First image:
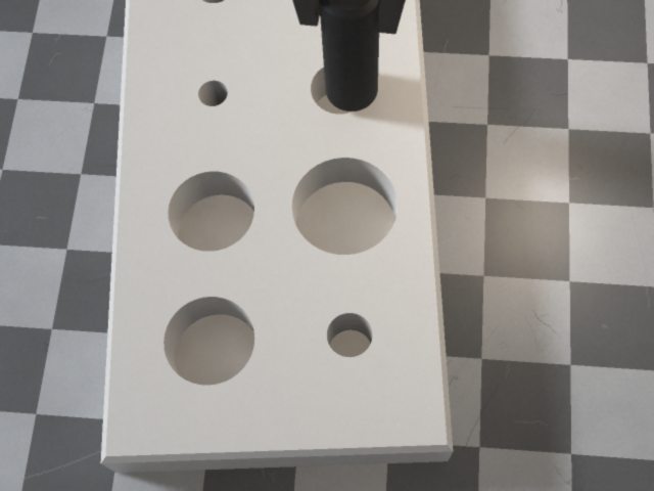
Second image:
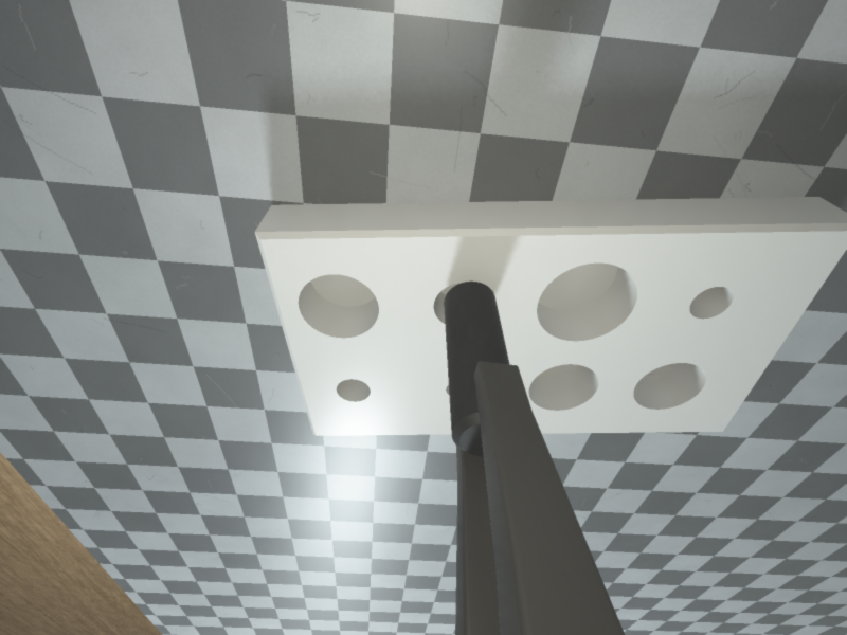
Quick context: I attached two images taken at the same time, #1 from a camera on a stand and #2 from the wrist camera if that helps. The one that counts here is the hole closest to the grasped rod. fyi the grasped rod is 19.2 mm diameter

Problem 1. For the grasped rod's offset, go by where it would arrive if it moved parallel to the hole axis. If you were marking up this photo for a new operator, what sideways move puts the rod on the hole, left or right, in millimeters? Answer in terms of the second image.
Left, 2.9 mm
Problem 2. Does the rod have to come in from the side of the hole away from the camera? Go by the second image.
No
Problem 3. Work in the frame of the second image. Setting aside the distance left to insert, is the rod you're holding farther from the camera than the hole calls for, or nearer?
Nearer
